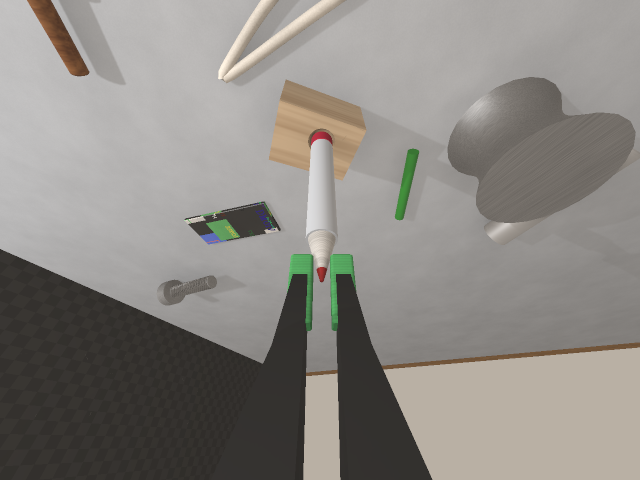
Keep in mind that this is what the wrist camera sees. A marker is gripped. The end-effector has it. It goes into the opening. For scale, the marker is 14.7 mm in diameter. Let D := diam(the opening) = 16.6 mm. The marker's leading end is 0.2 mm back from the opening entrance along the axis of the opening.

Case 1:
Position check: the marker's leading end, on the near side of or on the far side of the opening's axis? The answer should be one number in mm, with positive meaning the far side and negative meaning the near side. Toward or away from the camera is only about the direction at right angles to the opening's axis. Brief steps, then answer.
Leading end at [321, 141], opening at [321, 142]
Gap along the axis ≈ 0.2 mm
Pushed straight in, it lands at [321, 140]
Its miss has a component of 1.2 px to the near side
Scale that way ≈ 1.36 px/mm
Offset = 1.2 / 1.36 = 0.9 mm
So: -0.9
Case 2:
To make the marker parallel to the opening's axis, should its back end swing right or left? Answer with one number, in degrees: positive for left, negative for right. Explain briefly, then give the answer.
Leading end at [321, 141]
50 mm back along its center line: [321, 184]
If it were straight, that would be at [321, 184]
The difference has a component of 0.0 px left
At about 1.77 px/mm, that's 0.0 / 1.77 = 0.0 mm
Its back end leans asin(0.0 / 50) = 0° that way
So: 0
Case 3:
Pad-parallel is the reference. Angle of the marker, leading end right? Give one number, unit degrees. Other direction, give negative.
0
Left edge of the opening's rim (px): [309, 142]
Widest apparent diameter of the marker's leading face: 18 px
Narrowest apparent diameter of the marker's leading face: 17 px
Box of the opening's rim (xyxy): [310, 130, 333, 152]
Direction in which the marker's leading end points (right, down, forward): [0.00, -0.76, 0.65]
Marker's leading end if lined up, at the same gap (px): [321, 142]
